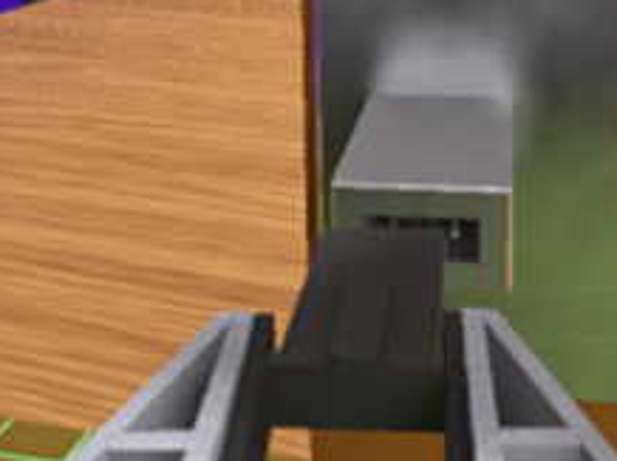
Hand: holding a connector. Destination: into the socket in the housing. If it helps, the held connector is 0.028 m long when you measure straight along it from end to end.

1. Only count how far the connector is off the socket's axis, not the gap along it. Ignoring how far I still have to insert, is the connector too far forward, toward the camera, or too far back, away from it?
It's too far forward.
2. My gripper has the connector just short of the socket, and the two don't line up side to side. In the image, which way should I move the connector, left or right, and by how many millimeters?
Right, 3.6 mm
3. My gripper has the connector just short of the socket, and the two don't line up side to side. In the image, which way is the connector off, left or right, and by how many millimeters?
Left, 3.6 mm
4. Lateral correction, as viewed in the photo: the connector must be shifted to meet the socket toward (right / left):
Right
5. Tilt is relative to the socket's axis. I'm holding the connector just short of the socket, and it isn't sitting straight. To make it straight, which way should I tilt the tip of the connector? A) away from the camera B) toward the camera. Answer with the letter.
B
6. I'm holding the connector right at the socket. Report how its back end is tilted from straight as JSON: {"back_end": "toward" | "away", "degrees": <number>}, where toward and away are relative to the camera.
{"back_end": "toward", "degrees": 2.0}
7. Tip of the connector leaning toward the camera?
No
